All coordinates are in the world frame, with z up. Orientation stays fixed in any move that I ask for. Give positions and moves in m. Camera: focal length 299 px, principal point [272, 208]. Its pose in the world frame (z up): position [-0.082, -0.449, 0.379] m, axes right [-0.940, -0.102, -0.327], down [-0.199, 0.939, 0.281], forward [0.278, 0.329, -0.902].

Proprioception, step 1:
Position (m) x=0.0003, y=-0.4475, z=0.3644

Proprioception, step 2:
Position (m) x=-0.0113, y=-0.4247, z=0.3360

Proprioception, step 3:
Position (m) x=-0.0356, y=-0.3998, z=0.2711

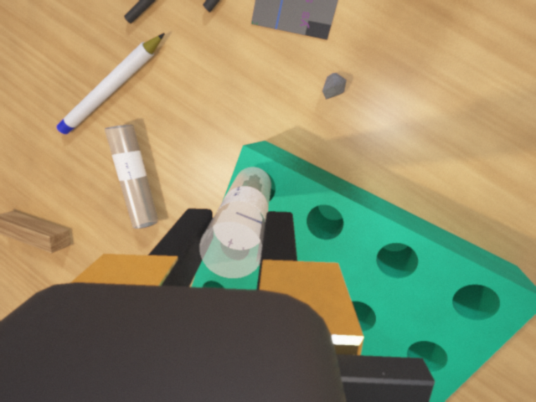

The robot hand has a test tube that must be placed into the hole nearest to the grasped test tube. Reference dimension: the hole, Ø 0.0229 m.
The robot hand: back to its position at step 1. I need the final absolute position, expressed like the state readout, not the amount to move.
x=0.0003, y=-0.4475, z=0.3644
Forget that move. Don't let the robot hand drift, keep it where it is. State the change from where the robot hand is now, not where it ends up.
x=0.0000, y=0.0000, z=0.0000
